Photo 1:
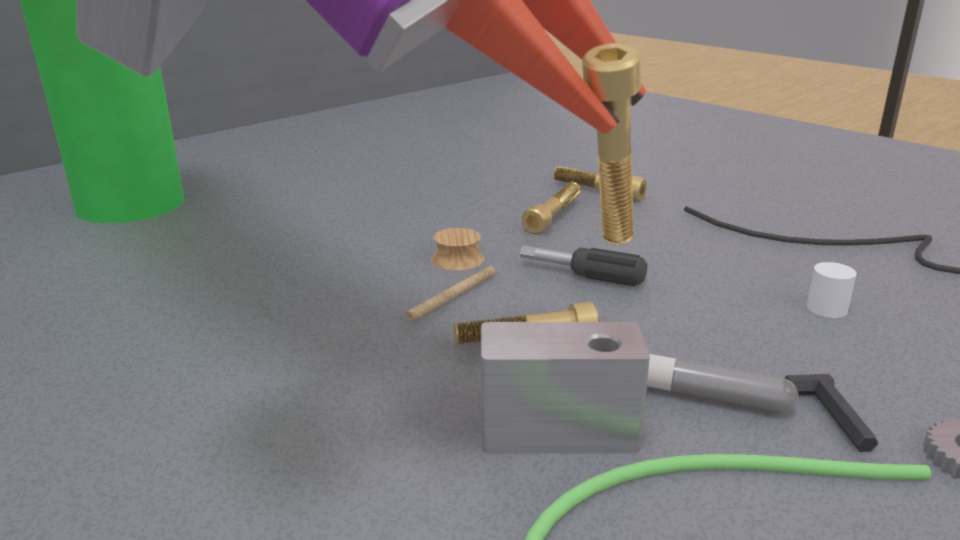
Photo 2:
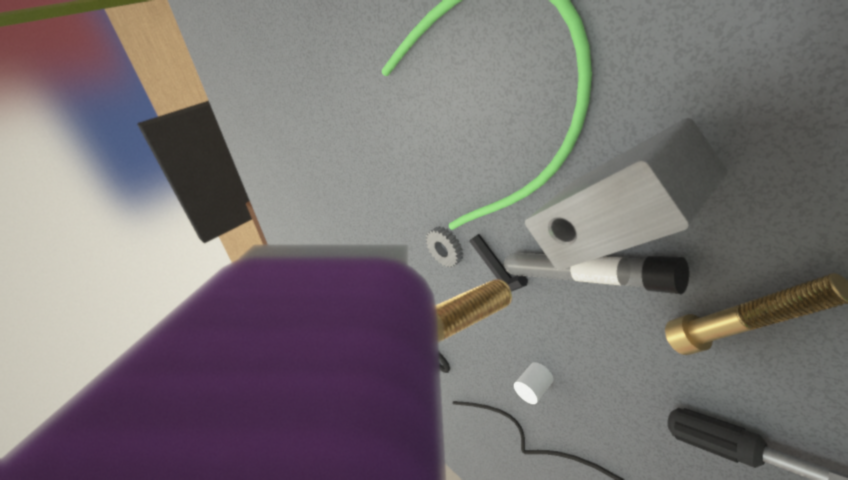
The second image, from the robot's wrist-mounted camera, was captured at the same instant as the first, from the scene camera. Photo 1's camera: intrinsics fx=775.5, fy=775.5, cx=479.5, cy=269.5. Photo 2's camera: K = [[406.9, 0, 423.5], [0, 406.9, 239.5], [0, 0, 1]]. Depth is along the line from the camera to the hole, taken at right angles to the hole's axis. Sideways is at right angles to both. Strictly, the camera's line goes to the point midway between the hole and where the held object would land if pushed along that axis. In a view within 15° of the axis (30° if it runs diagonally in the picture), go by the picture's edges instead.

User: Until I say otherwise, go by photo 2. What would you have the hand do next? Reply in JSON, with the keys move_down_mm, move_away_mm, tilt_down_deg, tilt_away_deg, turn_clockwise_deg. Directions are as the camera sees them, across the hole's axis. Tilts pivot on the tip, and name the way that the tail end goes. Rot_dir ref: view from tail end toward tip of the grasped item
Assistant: {"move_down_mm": -1.4, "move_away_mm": -3.2, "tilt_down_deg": 12, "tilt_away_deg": 12, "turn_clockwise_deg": 0}
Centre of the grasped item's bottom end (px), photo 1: (617, 236)
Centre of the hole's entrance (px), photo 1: (603, 342)
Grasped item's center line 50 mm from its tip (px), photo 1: (613, 120)
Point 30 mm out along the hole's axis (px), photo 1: (608, 276)
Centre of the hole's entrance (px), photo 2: (562, 231)
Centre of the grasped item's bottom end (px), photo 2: (500, 292)
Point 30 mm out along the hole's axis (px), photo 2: (524, 265)
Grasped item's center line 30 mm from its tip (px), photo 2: (447, 318)
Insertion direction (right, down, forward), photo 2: [0.70, -0.49, 0.53]
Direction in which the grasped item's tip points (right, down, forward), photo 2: [0.75, -0.23, 0.62]
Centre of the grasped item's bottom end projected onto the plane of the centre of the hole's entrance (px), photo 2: (560, 237)
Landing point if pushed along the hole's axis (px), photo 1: (609, 339)
